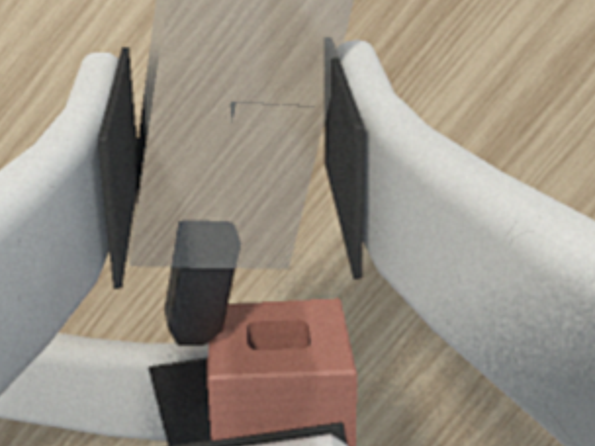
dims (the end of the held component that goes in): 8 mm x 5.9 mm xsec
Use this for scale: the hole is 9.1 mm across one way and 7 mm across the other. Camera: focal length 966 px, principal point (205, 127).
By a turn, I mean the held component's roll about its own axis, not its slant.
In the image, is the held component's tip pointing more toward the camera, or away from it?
Away
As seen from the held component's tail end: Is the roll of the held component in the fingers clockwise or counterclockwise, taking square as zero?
Counterclockwise
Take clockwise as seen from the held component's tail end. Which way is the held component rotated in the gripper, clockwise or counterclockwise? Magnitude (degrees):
Counterclockwise, 10 degrees
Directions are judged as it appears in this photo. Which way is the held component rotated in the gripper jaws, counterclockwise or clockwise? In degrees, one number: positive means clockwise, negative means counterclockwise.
-10
